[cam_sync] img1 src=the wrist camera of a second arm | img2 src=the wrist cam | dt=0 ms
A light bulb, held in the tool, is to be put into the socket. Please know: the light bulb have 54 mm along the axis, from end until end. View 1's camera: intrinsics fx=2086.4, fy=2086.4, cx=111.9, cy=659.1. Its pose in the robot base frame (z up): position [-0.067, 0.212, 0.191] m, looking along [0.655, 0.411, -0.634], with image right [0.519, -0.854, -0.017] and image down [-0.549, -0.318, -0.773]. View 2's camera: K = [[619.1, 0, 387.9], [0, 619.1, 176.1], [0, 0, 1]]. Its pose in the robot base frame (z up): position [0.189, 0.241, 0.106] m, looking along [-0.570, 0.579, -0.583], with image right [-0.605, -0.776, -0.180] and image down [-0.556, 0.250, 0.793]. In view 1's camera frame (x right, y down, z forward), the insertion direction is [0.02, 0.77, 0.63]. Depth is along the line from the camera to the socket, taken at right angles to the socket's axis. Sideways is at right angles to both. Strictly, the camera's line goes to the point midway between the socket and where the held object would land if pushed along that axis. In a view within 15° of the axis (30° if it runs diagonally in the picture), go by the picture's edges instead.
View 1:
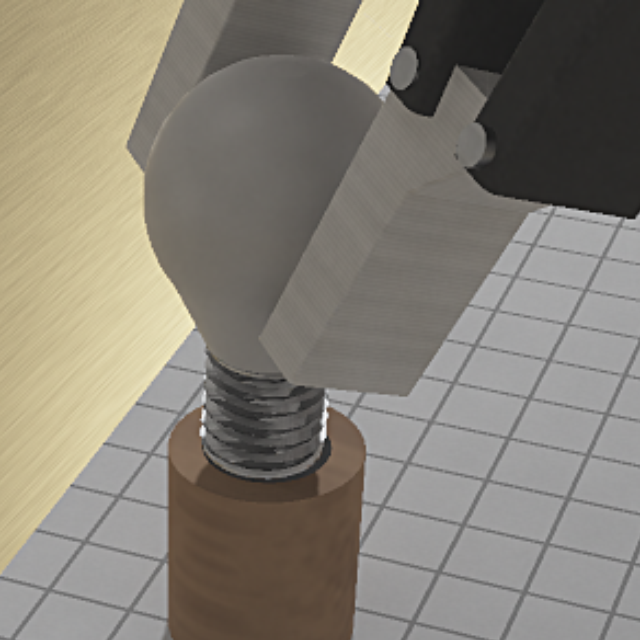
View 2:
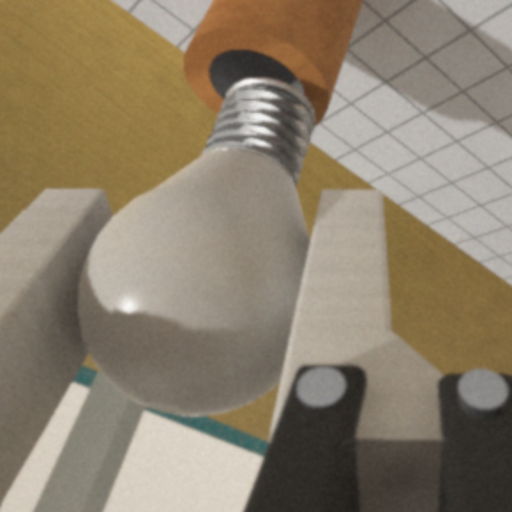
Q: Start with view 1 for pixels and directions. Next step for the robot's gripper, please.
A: Shift the light bulb 1 mm right and 4 mm to the far side. Then push it straight in.
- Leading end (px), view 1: [262, 445]
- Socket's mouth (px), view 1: [266, 446]
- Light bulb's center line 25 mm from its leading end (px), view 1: [273, 284]
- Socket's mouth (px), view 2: [256, 86]
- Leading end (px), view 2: [272, 108]
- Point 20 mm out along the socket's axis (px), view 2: [219, 172]
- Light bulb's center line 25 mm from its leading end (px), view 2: [231, 222]
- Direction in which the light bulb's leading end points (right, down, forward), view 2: [0.14, -0.79, 0.60]
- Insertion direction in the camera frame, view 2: [0.18, -0.79, 0.58]
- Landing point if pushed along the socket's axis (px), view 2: [276, 97]
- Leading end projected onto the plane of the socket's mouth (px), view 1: [261, 462]
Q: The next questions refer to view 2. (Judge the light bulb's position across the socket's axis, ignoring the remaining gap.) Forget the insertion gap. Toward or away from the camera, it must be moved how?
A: Toward the camera
